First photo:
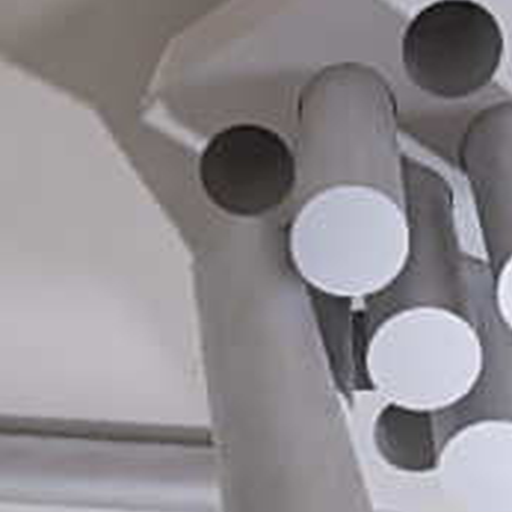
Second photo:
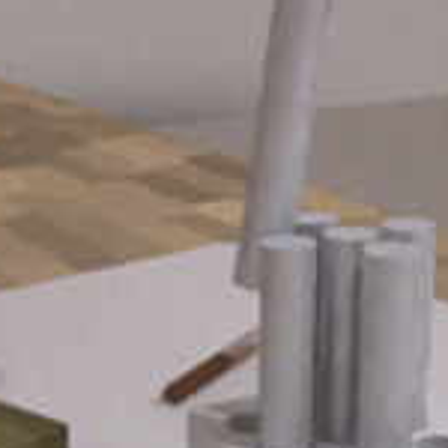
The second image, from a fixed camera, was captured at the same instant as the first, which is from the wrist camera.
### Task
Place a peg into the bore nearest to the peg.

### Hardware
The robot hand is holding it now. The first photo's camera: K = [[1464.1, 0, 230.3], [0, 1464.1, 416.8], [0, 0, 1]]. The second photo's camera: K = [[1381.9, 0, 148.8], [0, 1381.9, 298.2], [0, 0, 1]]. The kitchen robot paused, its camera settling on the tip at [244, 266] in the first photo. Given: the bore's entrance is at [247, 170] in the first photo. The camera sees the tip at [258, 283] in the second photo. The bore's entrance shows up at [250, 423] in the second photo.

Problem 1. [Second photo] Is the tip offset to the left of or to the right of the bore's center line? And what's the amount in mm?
Right, 1.8 mm
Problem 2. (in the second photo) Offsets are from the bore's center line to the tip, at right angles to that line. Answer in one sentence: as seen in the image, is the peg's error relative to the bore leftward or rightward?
Its error is rightward.
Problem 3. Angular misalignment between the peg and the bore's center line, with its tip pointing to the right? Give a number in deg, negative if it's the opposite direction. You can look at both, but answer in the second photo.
-8
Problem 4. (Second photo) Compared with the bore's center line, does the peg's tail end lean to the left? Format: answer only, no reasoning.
No
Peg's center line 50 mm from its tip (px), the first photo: [284, 453]
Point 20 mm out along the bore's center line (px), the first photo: [239, 214]
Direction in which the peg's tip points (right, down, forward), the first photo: [-0.07, -0.47, 0.88]
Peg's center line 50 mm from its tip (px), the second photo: [287, 96]
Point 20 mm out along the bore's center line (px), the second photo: [251, 354]
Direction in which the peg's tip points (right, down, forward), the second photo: [-0.12, 0.94, 0.32]
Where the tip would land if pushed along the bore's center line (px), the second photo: [257, 424]
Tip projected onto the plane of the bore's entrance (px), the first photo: [258, 171]
